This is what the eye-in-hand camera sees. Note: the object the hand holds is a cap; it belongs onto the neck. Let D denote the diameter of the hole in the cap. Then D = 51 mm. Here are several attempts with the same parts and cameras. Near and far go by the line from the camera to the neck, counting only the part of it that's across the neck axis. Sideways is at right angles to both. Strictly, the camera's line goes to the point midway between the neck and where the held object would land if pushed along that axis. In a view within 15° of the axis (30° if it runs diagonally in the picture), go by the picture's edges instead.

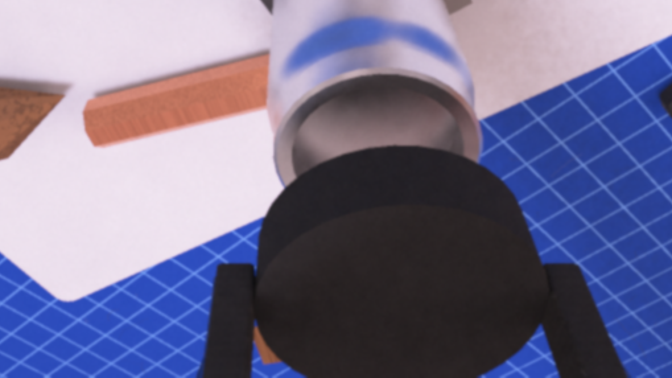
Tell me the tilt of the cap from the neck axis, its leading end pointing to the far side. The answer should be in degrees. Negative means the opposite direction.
0
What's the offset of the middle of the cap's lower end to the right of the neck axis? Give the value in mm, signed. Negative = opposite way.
0.0
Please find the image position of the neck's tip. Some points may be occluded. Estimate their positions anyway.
(377, 157)
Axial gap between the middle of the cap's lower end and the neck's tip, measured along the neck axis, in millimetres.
27.3 mm

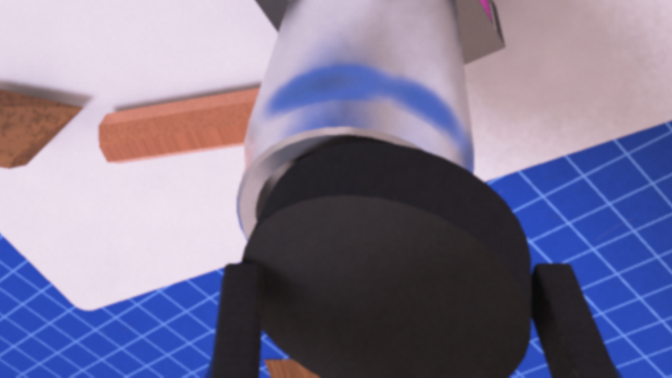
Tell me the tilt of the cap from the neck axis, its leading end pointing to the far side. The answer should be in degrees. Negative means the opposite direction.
1
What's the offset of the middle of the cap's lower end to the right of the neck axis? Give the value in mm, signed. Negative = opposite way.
8.7
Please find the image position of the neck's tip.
(350, 223)
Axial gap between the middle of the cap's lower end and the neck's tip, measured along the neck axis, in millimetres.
5.6 mm

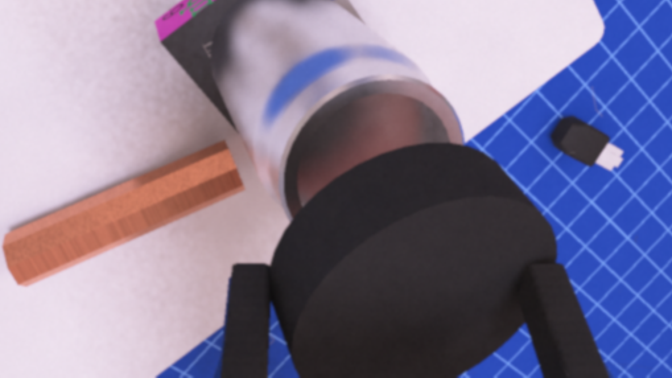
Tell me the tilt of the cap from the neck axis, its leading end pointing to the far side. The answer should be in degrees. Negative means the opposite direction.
-12
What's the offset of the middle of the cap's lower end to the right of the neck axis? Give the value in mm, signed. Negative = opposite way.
-7.2
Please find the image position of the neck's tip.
(376, 170)
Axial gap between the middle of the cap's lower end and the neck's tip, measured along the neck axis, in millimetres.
31.4 mm

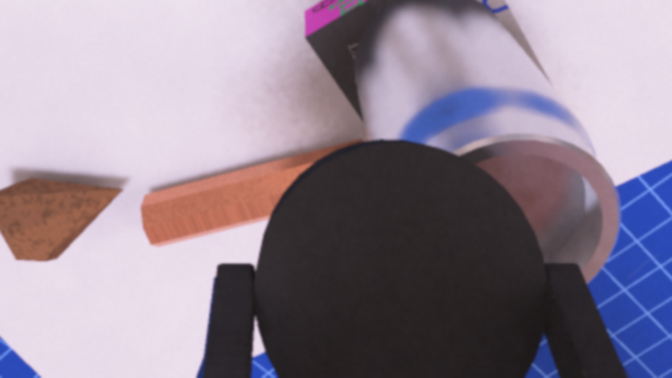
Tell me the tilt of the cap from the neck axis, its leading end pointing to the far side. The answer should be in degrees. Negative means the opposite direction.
26
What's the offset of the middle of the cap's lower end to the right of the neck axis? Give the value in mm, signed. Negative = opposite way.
-26.8
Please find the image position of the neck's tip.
(509, 234)
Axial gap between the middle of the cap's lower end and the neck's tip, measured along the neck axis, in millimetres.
12.4 mm

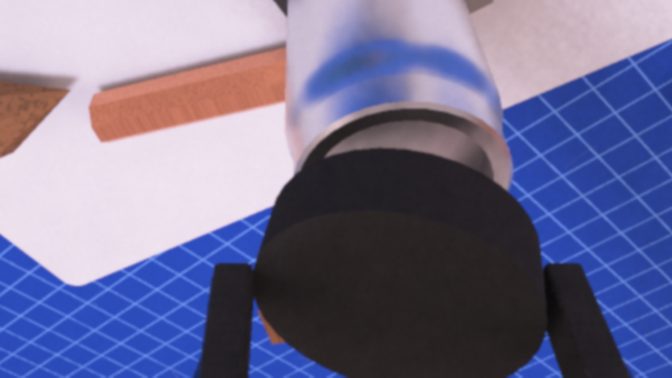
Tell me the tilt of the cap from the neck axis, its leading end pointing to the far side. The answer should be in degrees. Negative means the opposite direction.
2
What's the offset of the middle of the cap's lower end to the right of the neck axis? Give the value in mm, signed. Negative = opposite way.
-2.4
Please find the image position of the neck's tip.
(402, 188)
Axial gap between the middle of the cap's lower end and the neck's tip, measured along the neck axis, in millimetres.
18.1 mm

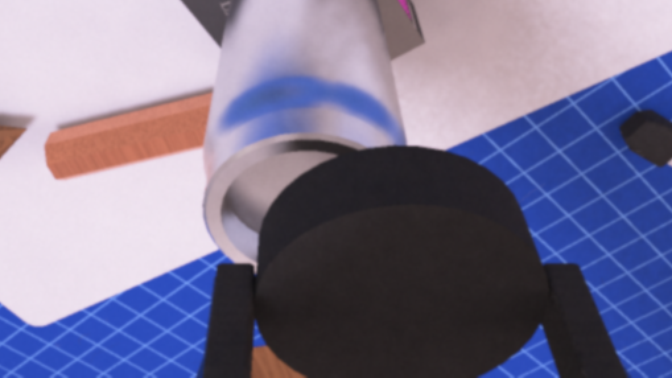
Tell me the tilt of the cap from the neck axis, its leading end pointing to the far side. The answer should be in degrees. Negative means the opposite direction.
0
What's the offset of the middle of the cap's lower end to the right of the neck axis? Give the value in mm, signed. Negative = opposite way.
18.1
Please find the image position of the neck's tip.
(305, 216)
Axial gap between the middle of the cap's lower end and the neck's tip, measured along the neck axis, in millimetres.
20.8 mm

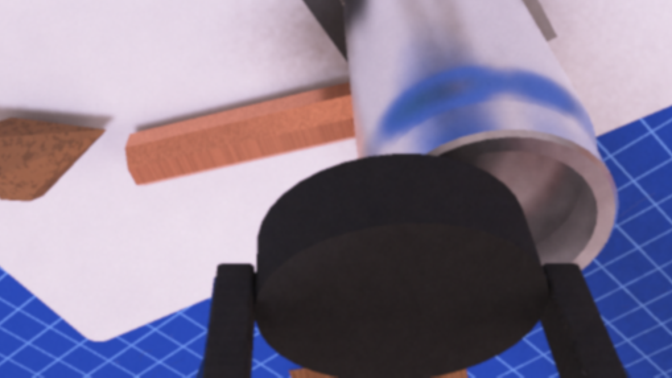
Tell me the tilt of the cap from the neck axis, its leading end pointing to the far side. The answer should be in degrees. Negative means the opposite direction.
-8
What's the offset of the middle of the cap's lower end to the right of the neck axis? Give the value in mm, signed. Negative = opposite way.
-21.7
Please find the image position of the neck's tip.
(496, 227)
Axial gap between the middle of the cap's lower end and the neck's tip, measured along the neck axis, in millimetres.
4.0 mm
